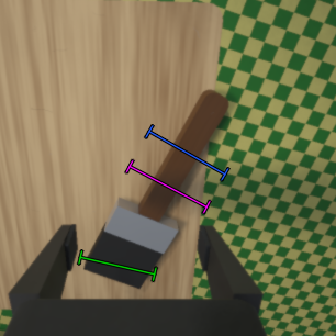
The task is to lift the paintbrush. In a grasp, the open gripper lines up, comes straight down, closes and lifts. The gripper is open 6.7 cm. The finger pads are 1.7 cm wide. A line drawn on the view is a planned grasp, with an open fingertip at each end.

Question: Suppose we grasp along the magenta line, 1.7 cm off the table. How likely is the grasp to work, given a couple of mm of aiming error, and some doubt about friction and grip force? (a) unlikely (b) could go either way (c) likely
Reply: a
